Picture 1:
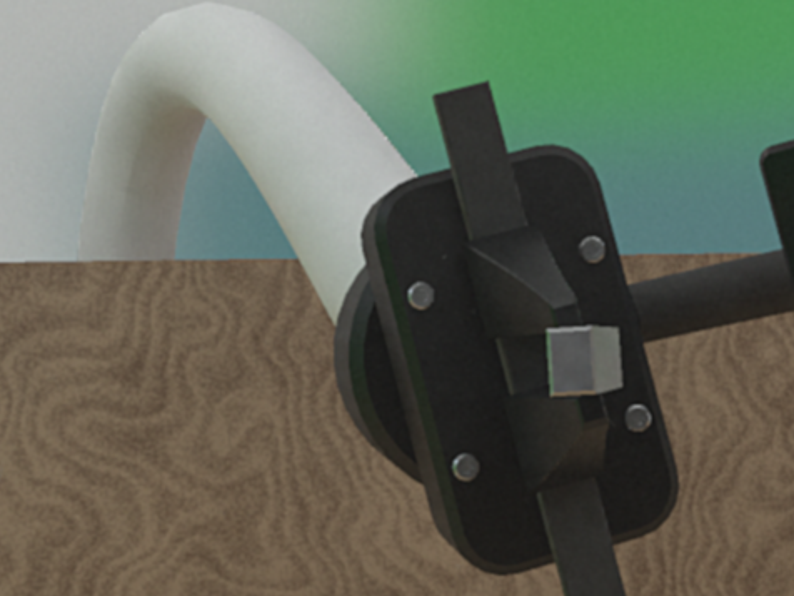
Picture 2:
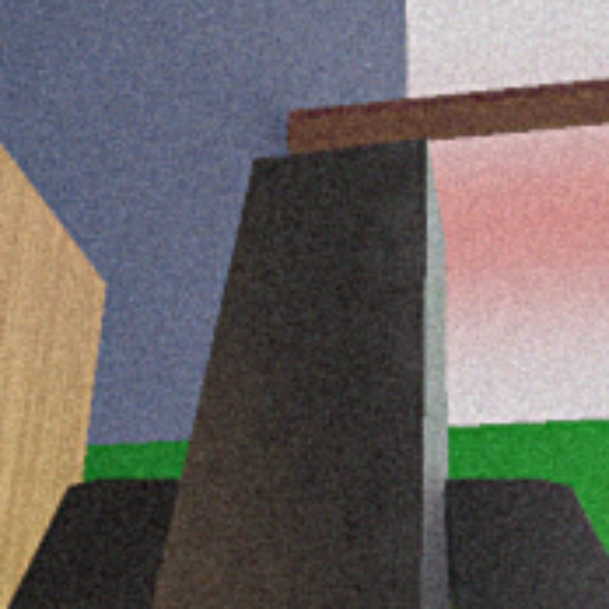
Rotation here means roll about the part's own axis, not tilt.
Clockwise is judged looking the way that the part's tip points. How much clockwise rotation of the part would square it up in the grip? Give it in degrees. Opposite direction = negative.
+10.8
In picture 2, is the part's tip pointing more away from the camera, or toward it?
Away
